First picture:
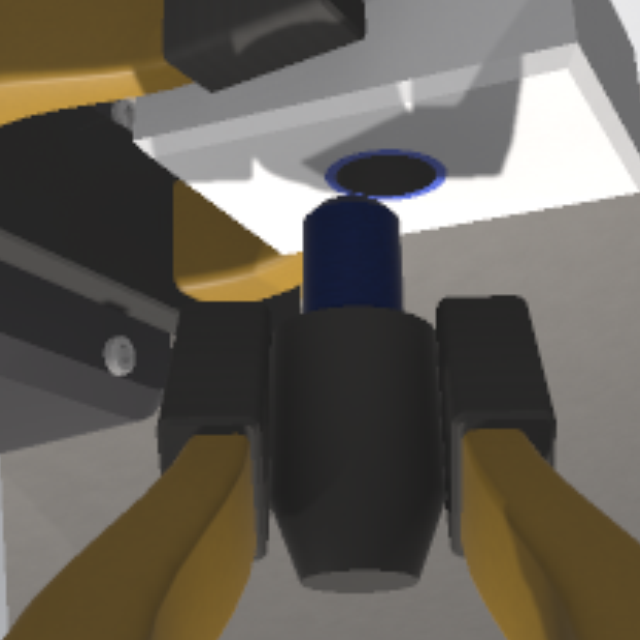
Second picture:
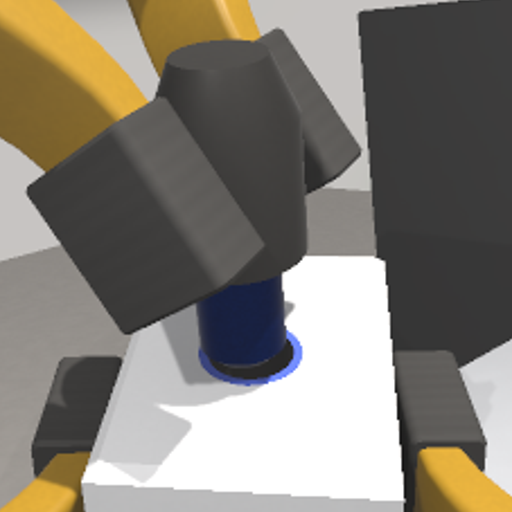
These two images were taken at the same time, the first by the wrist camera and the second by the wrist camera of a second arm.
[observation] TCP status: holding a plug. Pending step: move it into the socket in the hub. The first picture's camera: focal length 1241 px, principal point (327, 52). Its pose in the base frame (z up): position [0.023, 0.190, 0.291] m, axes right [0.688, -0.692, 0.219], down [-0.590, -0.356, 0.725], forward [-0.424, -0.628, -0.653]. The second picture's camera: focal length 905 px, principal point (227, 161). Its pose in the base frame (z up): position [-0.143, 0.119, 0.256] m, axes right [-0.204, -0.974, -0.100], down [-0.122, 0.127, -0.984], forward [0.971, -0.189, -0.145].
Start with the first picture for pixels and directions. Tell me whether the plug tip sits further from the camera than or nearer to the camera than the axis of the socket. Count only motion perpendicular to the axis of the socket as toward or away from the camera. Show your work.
The first picture: tip at (350, 210), socket at (386, 176)
The second picture: tip at (244, 349), socket at (250, 352)
Let g be the gap along the axis, d the offset away from the first picture's camera, and s the offset to the right in the first picture
s ≈ -3.9 mm
In the first picture it looks 3.5 mm out along the axis: 0.91 g + 0.41 d + 0.01 s = 3.5
In the second picture it looks -0.8 mm across the axis (right is positive): 0.88 d + 0.47 s = -0.8
Solving: g = 3.4 mm, d = 1.2 mm
Answer: Further
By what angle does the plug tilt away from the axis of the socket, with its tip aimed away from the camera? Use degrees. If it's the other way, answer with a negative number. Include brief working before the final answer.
If it were straight, the plug would be seen about 67° from end-on
It's seen about 64° from end-on
Its back end leans 67 - 64 = 3° nearer to the camera, so its tip points further from the camera
Answer: +3
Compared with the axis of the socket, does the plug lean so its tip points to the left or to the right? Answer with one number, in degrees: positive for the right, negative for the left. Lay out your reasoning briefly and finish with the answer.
Tip at (350, 210)
30 mm back along its center line: (357, 503)
If it were straight, that would be at (356, 506)
The difference has a component of 1.6 px to the right
At about 10.66 px/mm, that's 1.6 / 10.66 = 0.2 mm
Its back end leans asin(0.2 / 30) = 0° that way
Answer: 0
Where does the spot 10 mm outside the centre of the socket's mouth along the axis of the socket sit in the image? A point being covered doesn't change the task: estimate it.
(389, 265)
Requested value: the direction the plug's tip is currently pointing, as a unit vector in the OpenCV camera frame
[-0.01, -0.84, 0.55]
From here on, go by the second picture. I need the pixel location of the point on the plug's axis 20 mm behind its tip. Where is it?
(230, 200)
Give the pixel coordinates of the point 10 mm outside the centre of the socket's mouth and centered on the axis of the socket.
(248, 284)
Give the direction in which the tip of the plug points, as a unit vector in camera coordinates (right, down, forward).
[0.08, 0.92, 0.39]
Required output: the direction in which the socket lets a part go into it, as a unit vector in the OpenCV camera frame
[0.04, 0.91, 0.42]
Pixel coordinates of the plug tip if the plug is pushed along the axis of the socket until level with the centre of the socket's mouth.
(244, 372)
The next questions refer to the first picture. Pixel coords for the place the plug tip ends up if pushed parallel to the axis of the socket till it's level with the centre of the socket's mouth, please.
(350, 181)
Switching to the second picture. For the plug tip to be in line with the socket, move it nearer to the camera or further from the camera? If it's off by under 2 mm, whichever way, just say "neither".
Further
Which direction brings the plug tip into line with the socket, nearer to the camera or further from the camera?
Further
